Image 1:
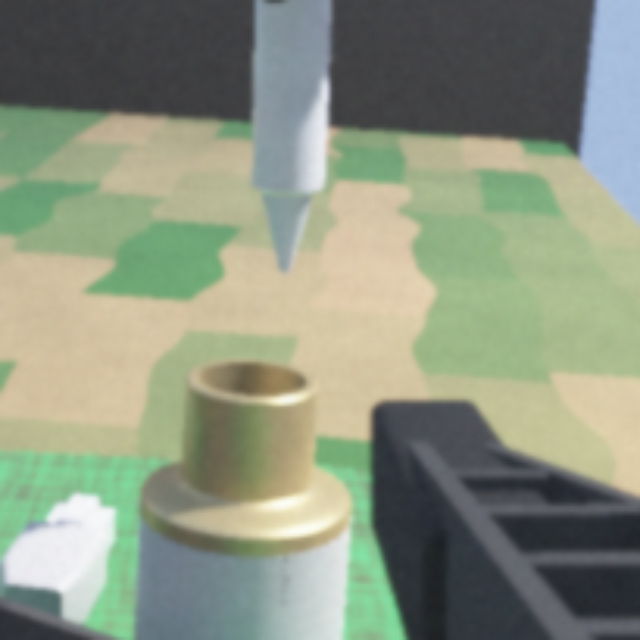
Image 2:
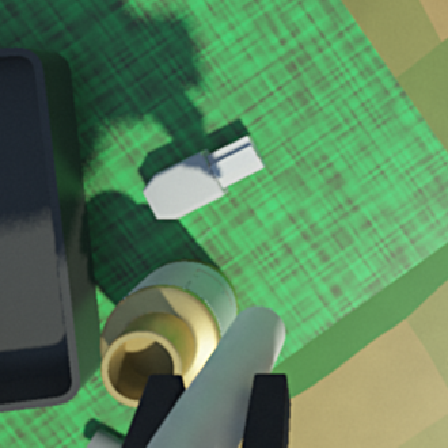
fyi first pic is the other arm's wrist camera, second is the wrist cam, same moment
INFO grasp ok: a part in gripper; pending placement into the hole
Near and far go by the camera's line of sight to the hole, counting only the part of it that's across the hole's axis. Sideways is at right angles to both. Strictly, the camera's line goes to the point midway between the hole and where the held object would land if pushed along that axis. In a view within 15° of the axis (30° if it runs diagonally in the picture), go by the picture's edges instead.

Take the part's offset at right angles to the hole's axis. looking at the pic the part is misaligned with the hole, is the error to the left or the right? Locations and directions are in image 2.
to the right
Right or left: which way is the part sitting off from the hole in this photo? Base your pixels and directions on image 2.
right
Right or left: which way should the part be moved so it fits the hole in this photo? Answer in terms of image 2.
left
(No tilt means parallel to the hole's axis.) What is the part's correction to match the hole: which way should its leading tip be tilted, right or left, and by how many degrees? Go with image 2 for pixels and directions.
Left, 3 degrees
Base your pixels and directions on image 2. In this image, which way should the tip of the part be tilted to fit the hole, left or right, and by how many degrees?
Left, 3 degrees
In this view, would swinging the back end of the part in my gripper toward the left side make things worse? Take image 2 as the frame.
Yes
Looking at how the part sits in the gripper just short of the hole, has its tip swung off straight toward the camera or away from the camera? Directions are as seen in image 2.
Its tip has swung 2° toward the camera.
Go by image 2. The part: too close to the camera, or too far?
Too close
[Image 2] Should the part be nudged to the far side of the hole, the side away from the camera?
Yes
